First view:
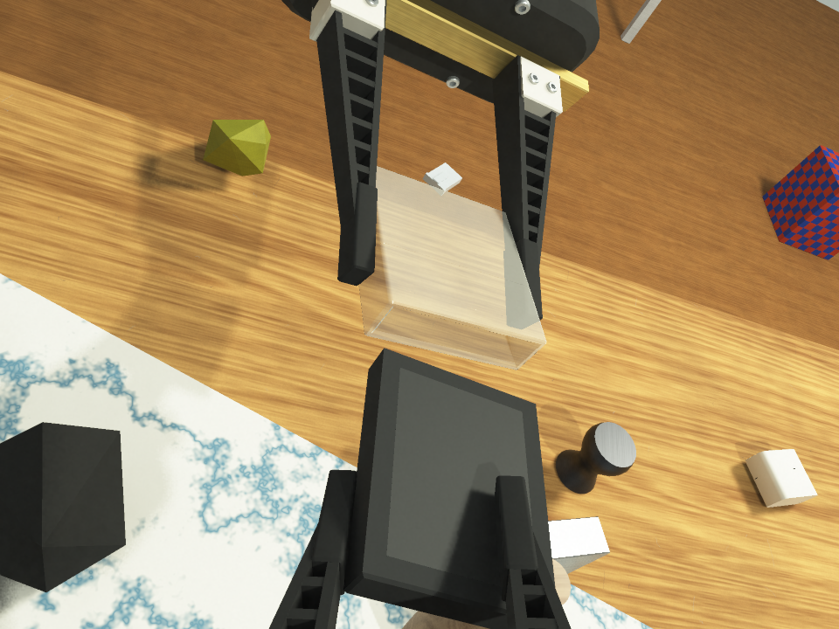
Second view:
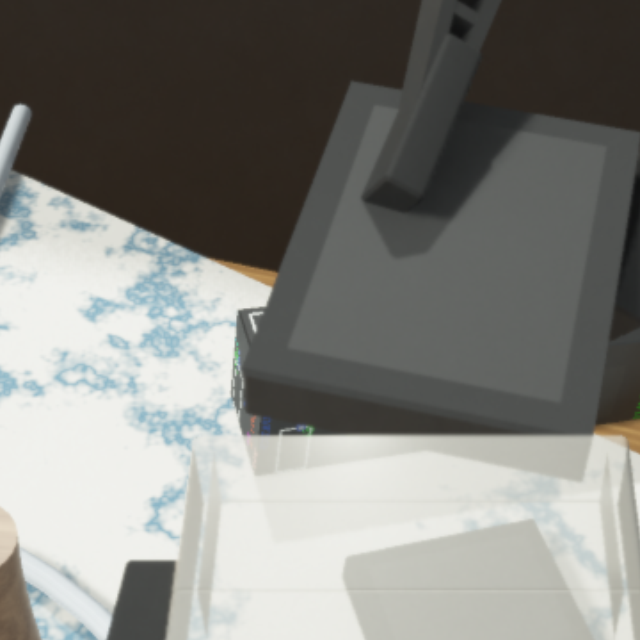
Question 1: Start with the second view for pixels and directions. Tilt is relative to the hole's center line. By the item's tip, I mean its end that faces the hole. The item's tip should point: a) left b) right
b
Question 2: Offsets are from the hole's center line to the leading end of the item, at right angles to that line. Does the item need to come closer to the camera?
Yes.
